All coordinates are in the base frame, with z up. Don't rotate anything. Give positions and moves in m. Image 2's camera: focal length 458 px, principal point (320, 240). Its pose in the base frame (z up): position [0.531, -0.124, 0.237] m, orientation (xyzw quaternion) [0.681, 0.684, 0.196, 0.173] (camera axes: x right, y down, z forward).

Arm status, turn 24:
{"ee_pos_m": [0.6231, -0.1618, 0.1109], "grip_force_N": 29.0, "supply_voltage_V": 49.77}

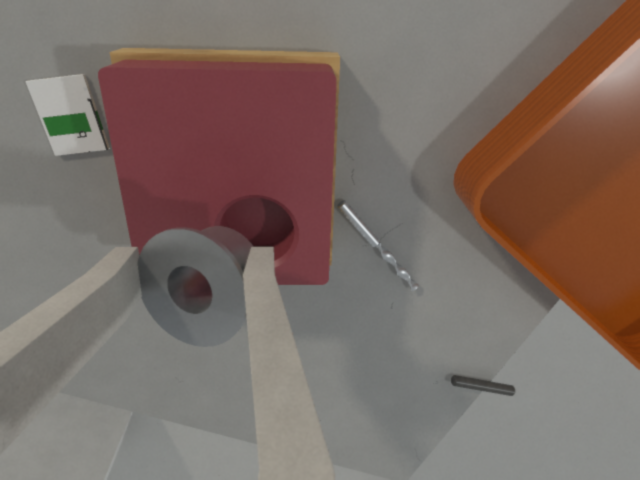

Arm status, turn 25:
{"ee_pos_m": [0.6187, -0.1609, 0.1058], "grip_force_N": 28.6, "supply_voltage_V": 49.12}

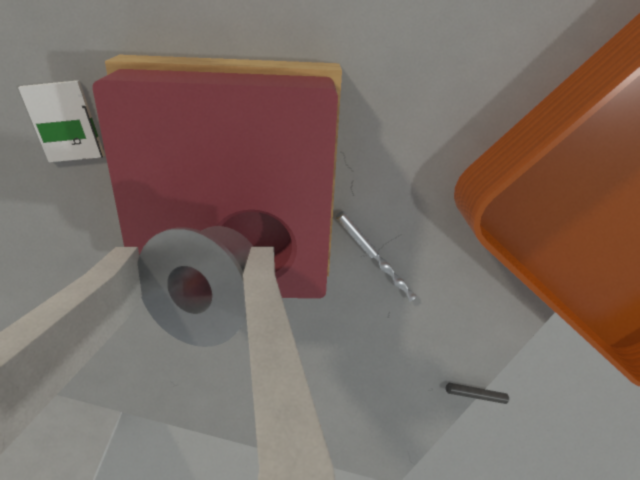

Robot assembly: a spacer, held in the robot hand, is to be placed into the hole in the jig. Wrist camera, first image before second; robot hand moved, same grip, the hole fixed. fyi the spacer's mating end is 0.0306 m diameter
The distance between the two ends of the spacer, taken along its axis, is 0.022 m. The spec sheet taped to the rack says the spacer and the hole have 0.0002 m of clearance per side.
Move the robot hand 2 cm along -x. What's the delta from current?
[-0.0200, 0.0000, 0.0000]
